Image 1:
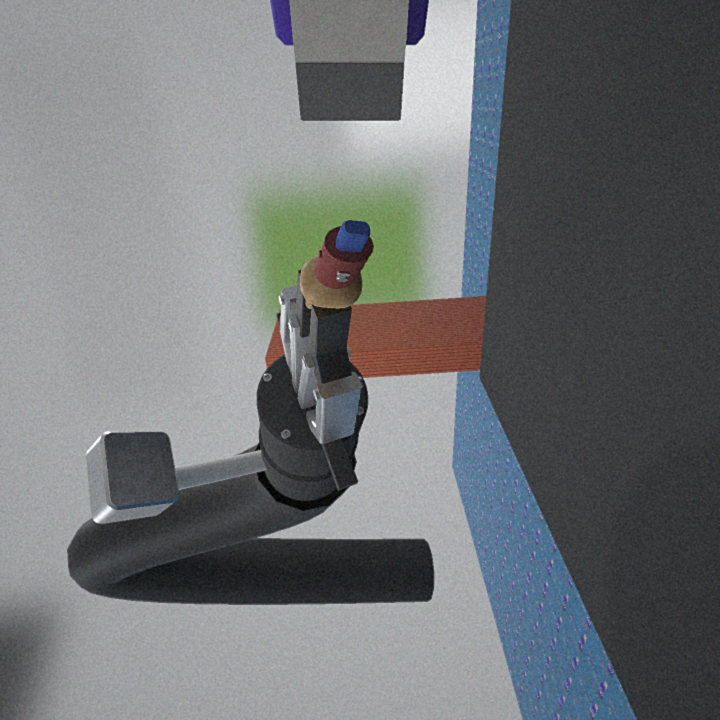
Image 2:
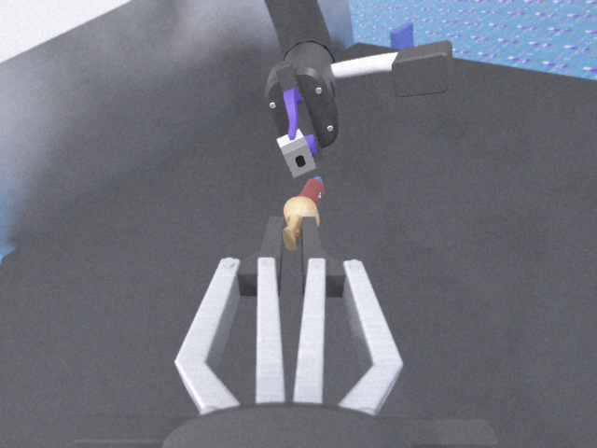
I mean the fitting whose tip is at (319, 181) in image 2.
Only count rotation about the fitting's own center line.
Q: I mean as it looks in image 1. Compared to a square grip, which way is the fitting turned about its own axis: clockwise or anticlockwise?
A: Clockwise

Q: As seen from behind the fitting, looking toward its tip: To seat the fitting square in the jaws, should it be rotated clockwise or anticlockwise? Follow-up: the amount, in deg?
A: Clockwise, 17°

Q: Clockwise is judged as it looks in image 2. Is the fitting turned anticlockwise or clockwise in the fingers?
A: Anticlockwise

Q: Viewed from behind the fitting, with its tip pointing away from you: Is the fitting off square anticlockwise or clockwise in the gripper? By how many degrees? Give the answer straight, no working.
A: Anticlockwise, 17°

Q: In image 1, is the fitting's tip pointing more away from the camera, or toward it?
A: Toward
